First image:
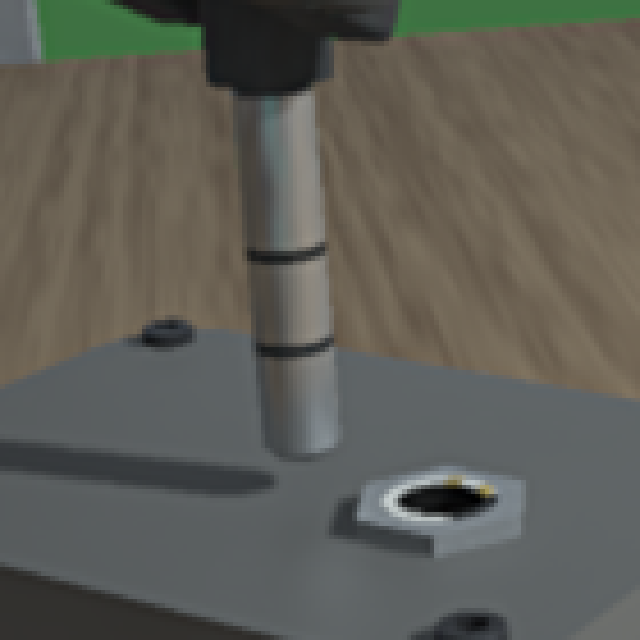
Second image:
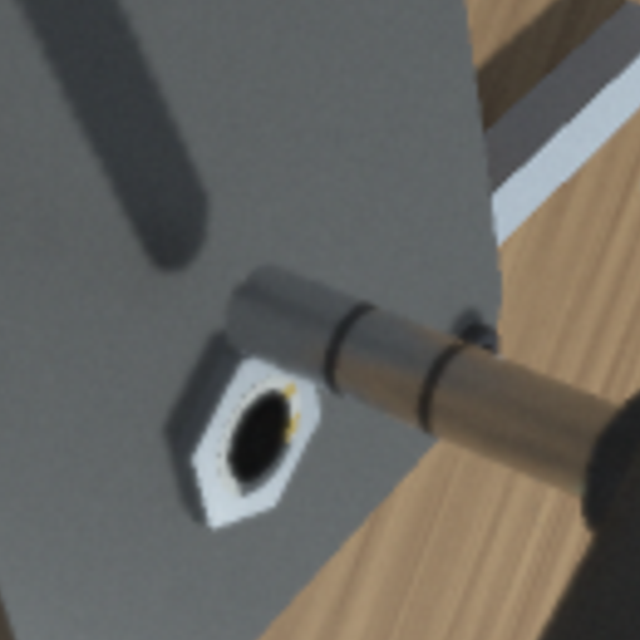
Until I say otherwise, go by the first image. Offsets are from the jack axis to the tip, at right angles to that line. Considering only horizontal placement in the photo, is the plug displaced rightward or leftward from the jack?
It's displaced leftward.
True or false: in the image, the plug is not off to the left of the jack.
False
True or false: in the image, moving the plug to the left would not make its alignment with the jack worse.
False
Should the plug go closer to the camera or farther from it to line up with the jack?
Closer
